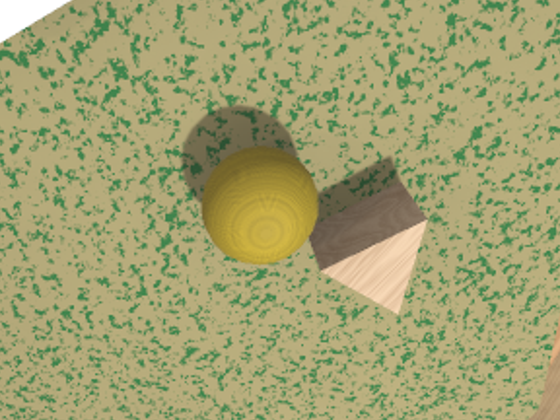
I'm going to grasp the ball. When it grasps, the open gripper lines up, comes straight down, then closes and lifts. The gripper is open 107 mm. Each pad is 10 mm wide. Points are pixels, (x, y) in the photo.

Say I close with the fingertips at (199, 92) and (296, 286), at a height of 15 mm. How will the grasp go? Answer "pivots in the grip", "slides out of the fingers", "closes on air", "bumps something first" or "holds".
holds
